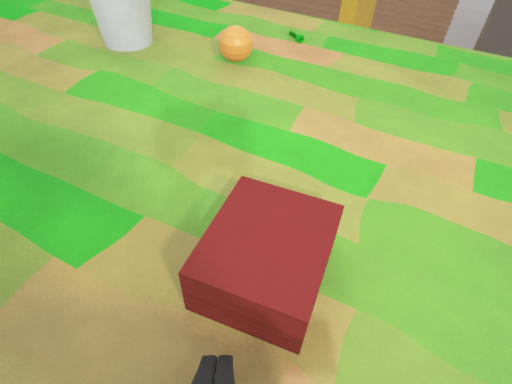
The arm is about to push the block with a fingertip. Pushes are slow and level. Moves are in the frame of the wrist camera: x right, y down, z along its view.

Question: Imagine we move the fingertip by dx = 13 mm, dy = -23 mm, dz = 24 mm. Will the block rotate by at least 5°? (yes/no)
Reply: no

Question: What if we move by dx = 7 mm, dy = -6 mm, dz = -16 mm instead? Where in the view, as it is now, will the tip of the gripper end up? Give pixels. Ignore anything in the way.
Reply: [232, 380]

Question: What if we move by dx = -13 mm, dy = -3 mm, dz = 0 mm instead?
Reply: [185, 365]
